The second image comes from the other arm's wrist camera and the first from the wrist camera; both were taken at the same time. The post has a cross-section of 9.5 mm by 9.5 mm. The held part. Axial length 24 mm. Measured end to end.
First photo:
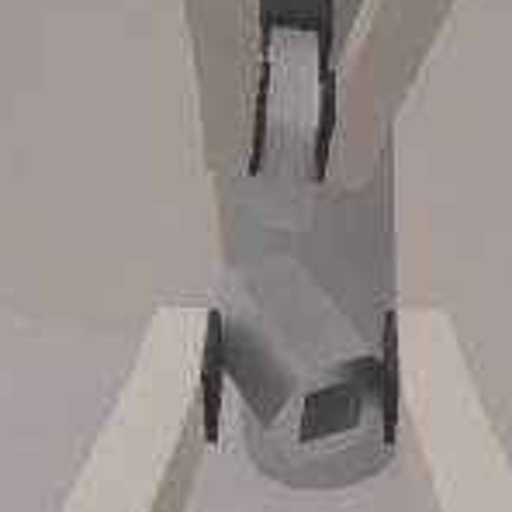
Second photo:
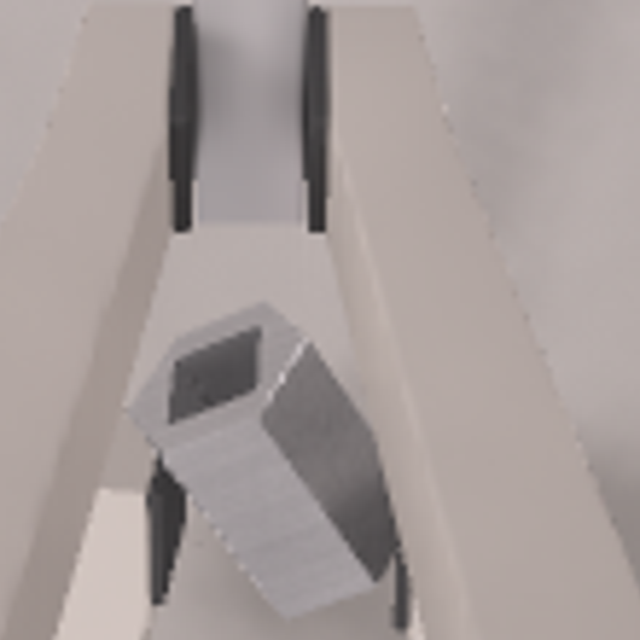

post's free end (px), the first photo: [284, 205]
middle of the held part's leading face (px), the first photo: [254, 305]
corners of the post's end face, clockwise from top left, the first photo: [259, 177], [317, 184], [309, 233], [252, 226]
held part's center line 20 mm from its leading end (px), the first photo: [317, 390]
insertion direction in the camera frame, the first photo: [0.00, -0.64, 0.77]
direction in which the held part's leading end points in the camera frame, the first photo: [-0.48, -0.62, 0.62]
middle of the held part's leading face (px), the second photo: [214, 374]
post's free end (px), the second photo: [251, 194]
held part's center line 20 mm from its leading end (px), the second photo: [312, 510]
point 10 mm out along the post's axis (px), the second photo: [251, 285]
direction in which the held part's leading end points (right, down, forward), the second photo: [-0.48, -0.76, -0.44]
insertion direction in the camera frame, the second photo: [0.01, -0.87, -0.50]
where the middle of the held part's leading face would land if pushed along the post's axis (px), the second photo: [212, 173]
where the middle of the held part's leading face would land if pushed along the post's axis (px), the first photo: [260, 220]
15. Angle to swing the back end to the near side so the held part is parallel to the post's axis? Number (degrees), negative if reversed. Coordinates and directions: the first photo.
2
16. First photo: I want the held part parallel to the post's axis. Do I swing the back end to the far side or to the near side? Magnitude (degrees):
near side, 2°
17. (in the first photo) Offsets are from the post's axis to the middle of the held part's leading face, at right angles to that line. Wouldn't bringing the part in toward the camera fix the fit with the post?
Yes
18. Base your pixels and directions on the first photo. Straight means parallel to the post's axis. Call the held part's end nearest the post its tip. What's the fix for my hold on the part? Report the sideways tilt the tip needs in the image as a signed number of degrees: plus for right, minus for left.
29°
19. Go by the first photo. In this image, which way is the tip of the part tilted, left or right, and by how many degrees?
Left, 29 degrees
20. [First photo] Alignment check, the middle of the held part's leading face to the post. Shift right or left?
right
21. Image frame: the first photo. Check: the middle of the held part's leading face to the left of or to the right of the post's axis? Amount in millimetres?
left, 4 mm
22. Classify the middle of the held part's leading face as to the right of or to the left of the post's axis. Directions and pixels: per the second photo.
left
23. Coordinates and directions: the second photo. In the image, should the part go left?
No
